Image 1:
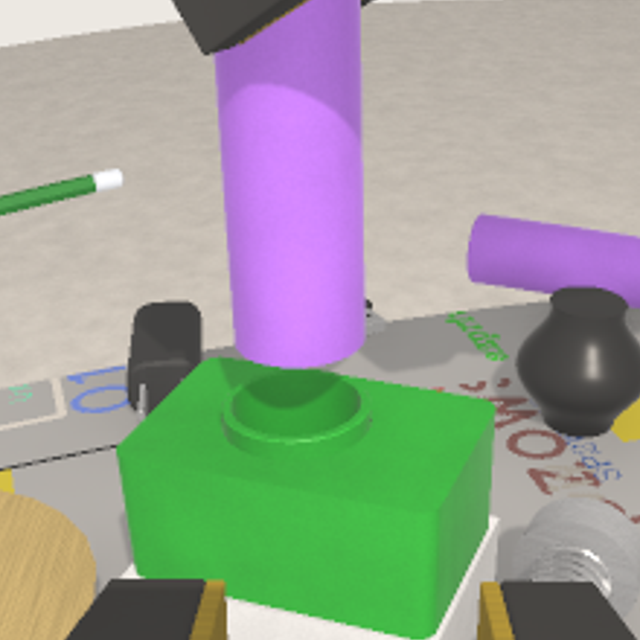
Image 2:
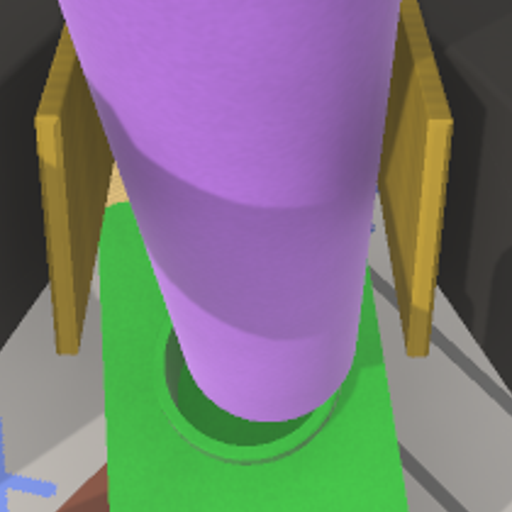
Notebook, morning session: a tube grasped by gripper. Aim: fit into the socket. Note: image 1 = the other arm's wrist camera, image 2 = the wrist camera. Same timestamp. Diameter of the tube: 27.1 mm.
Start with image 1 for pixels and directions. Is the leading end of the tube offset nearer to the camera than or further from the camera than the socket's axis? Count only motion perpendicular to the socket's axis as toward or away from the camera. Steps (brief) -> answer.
Image 1: leading end at [299, 337], socket at [295, 402]
Image 2: leading end at [269, 332], socket at [247, 359]
Let g be the gap along the axis, d the offset away from image 1's camera, and s the offset to the right in image 1
s ≈ 1.5 mm
In image 1 it looks 13.5 mm out along the axis: 0.87 g + 0.49 d = 13.5
In image 2 it looks 4.1 mm across the axis (right is positive): 0.94 d + 0.35 s = 4.1
Solving: g = 13.4 mm, d = 3.8 mm
=> Further
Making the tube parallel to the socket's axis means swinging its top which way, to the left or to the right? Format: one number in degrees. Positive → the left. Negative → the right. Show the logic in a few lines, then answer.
Leading end at [299, 337]
50 mm back along its center line: [289, 105]
If it were straight, that would be at [289, 105]
The difference has a component of 0.0 px to the left
At about 5.34 px/mm, that's 0.0 / 5.34 = 0.0 mm
Its top leans asin(0.0 / 50) = 0° that way
=> 0
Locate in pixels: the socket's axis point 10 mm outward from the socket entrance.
[293, 360]
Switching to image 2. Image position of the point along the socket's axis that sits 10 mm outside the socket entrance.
[244, 342]
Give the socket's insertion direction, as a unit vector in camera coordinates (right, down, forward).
[0.04, 0.50, 0.87]
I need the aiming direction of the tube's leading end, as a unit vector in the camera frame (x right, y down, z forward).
[0.04, 0.50, 0.87]
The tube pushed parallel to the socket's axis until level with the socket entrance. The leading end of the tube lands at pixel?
[271, 355]
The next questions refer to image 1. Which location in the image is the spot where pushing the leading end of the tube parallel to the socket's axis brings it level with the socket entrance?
[302, 393]
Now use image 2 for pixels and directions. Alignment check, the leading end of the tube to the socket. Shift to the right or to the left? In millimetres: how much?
4.0 mm left
